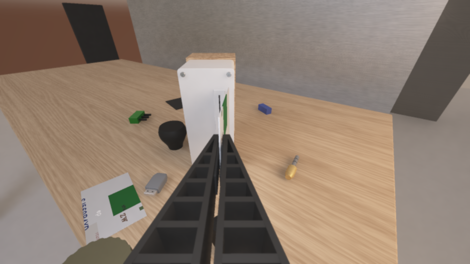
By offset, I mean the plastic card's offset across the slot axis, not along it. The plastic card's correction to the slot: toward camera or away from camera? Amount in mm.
Away from camera, 10 mm.
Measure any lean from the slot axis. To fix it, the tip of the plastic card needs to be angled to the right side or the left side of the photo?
It needs to be angled to the left side.
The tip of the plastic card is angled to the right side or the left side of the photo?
It is angled to the right side.
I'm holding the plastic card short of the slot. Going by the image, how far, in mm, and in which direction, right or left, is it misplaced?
9 mm, right
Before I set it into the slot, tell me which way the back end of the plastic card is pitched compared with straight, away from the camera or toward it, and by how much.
Toward the camera by 5°
